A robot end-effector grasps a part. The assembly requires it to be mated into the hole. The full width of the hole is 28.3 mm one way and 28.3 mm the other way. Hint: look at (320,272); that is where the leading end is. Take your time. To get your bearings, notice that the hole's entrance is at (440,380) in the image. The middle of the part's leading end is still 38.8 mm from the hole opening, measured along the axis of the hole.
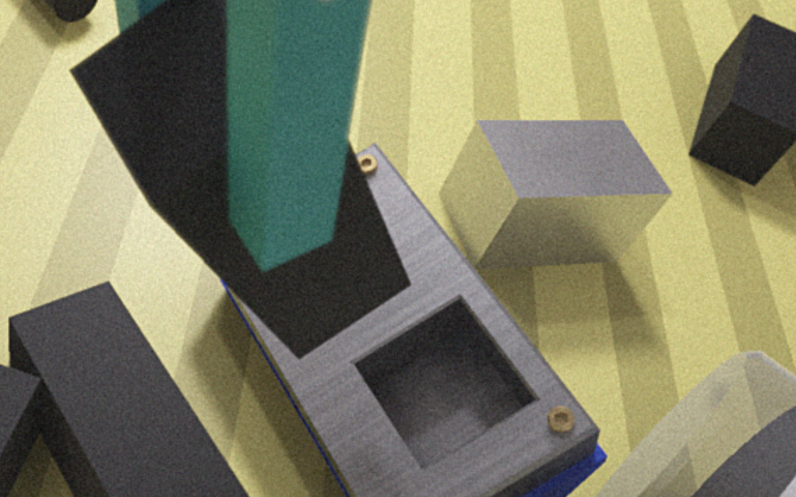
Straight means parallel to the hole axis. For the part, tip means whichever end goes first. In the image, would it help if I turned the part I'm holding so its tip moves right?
No
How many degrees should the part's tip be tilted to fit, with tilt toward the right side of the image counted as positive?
-3°
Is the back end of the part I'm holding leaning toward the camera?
Yes.
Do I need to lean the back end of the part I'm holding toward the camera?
No.
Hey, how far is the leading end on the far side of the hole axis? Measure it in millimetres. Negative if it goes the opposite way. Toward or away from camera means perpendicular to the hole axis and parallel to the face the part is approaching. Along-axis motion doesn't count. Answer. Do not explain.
16.0
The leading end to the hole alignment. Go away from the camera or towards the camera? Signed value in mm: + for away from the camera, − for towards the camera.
-16.0
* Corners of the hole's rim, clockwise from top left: (352,362), (459,297), (536,399), (421,468)
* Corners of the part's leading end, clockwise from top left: (236,260), (340,189), (411,284), (299,360)
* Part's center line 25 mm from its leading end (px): (285,220)
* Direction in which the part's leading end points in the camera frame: [0.33, 0.34, 0.88]
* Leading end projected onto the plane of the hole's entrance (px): (354,340)
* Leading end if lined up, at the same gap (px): (422,316)
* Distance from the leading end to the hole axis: 21.5 mm
